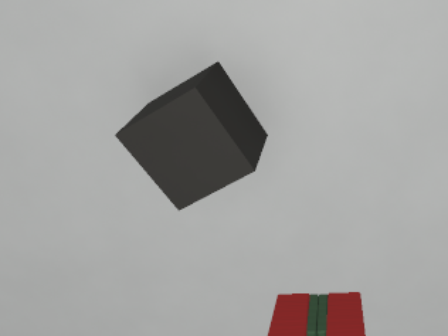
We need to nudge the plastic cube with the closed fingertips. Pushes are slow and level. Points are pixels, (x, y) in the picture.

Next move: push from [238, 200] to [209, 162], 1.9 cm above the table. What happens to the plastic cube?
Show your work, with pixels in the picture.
In the picture, it goes mostly up.
The center of mass is at [198, 135]. Projected to the push's height, it's at [202, 130].
The push's line passes left of the center of mass.
Pushing up, left of the center of mass, turns it clockwise.
Answer: It slides, and turns clockwise by about 25° (seen from above).
